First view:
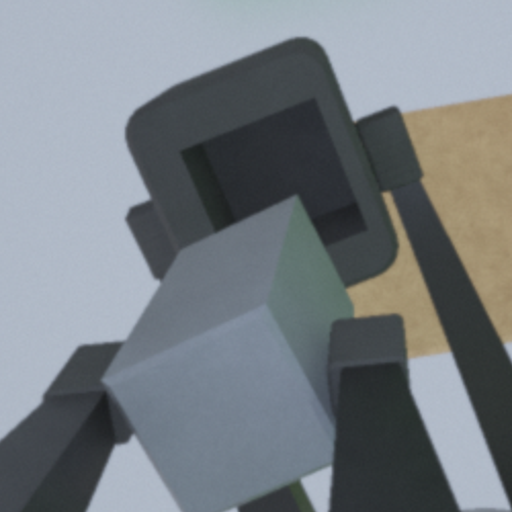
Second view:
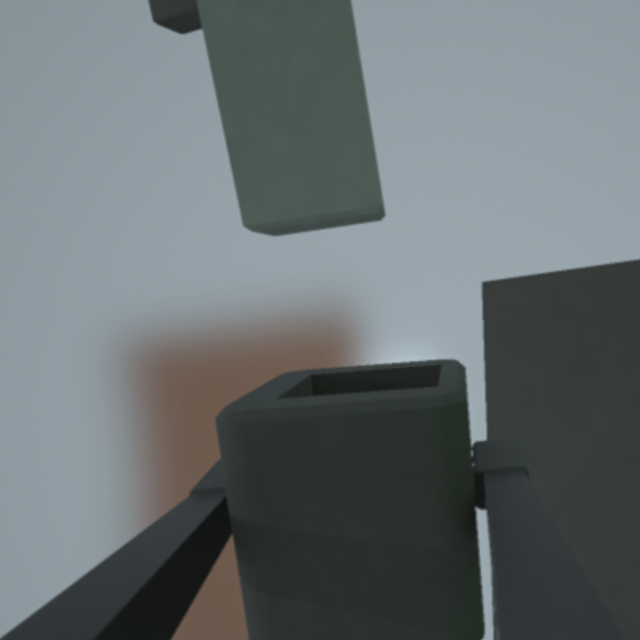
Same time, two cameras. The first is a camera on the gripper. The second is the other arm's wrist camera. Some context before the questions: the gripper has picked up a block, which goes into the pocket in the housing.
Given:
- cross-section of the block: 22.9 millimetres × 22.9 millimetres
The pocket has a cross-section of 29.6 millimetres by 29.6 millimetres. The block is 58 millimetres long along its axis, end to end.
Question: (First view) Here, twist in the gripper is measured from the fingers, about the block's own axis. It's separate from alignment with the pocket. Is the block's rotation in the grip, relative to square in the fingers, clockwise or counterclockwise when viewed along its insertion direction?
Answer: Counterclockwise
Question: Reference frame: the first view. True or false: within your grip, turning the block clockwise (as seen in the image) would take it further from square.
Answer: False
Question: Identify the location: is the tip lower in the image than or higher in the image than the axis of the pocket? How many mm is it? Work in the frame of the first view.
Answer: 9.9 mm lower
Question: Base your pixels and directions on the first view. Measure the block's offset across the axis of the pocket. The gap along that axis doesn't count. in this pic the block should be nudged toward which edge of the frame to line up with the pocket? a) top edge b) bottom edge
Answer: a
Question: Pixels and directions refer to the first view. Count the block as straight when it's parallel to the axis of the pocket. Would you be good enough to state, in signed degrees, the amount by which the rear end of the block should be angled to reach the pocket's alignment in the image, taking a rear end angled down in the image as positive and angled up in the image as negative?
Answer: -3°
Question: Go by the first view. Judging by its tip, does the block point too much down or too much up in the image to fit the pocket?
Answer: up
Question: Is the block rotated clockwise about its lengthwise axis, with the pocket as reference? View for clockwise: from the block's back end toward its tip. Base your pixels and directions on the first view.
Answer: No
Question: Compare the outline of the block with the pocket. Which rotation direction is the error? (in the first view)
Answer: Counterclockwise
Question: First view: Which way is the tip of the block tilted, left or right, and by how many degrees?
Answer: Right, 3 degrees
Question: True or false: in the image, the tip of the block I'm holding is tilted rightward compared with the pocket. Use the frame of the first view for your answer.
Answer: True
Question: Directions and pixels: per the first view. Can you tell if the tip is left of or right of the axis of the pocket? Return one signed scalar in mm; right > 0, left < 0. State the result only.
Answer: -0.3
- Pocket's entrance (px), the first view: (275, 191)
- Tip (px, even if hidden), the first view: (269, 276)
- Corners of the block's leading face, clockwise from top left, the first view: (189, 250), (294, 200), (347, 302), (244, 349)
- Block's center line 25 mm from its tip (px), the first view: (254, 327)
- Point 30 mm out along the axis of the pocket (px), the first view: (269, 223)
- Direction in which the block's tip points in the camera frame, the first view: [-0.01, -0.28, 0.96]
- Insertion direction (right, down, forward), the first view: [-0.06, -0.24, 0.97]
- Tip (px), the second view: (322, 225)
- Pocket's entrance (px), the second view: (367, 379)
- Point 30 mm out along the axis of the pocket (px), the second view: (351, 226)
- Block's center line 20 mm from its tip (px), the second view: (300, 107)
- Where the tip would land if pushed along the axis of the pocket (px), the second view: (340, 389)
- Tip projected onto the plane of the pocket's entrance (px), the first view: (275, 237)
